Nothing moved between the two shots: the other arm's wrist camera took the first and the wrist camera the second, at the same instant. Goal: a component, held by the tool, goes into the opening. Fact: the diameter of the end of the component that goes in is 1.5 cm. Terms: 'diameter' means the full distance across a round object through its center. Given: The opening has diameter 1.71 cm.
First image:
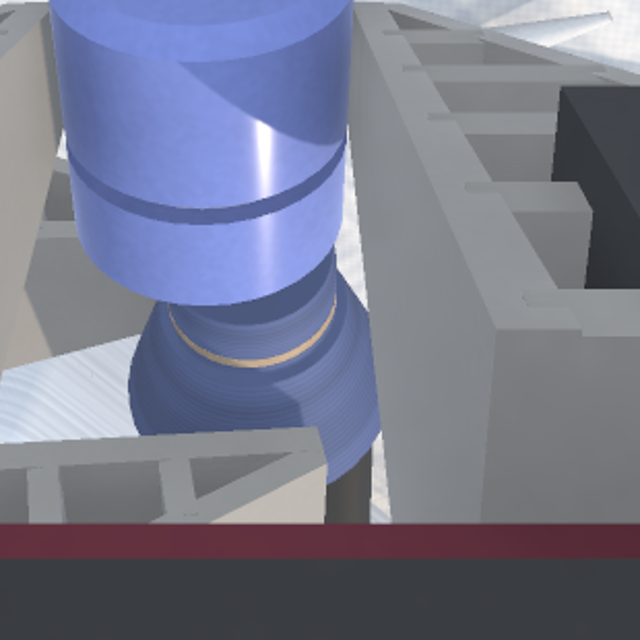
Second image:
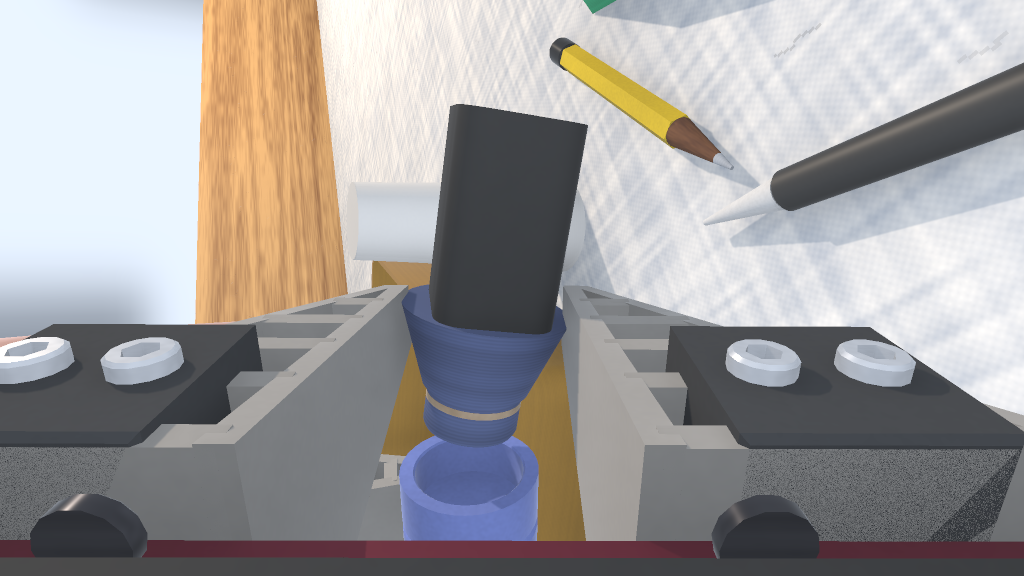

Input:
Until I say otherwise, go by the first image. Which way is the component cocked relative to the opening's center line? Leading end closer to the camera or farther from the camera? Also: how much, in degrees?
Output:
closer, 9°
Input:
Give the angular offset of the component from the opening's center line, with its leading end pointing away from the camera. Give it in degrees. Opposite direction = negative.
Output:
-9
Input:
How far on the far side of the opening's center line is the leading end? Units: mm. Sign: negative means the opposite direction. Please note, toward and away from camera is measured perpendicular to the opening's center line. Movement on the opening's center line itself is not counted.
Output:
0.4
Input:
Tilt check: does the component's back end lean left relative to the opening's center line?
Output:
no
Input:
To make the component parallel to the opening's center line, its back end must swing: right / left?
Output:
left
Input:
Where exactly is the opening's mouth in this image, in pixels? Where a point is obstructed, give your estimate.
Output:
(209, 206)
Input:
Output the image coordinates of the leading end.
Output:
(248, 253)
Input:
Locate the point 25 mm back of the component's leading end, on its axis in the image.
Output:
(262, 403)
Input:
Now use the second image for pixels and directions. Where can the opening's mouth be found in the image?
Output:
(469, 467)
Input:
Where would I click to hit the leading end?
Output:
(469, 423)
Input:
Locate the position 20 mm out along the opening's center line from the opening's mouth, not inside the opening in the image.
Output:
(466, 352)
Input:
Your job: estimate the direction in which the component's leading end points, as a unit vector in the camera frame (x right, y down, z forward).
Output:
[-0.15, 0.95, 0.26]
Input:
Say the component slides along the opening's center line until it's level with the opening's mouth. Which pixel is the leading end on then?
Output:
(470, 454)
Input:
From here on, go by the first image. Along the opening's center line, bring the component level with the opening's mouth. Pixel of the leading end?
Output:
(247, 201)
